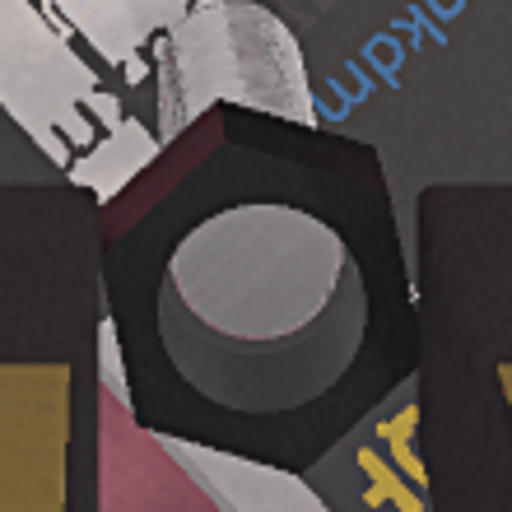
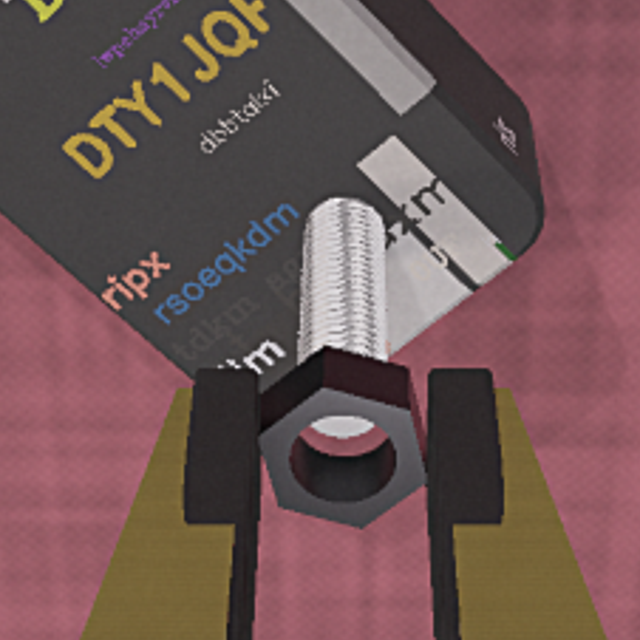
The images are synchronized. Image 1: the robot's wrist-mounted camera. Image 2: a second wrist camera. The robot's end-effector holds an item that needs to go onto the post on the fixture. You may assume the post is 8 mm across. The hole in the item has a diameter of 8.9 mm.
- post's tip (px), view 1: [256, 256]
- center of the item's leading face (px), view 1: [253, 255]
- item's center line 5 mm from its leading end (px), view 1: [259, 294]
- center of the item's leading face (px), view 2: [344, 413]
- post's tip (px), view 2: [342, 402]
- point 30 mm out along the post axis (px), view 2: [339, 630]
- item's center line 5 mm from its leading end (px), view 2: [343, 447]
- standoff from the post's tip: 1.1 mm
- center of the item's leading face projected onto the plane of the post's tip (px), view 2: [344, 406]
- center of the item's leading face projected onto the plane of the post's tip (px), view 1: [252, 247]
